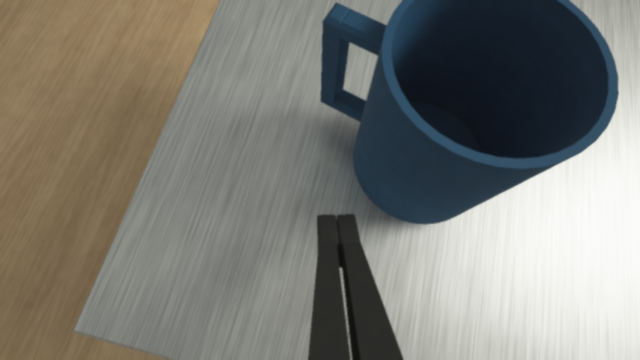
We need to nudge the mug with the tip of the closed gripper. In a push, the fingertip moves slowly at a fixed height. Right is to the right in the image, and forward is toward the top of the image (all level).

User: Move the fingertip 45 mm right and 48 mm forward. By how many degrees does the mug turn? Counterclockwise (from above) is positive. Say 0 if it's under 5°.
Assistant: 0

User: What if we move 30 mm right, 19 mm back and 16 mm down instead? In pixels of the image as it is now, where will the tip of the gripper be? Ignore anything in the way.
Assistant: (395, 271)

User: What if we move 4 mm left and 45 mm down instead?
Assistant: (324, 239)

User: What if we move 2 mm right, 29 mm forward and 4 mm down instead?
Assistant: (338, 171)

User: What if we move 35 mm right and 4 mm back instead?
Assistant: (410, 234)

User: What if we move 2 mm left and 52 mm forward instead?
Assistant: (329, 125)

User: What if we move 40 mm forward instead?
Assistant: (334, 147)

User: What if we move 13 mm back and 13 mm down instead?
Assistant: (334, 258)

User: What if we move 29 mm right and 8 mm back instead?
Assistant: (399, 244)
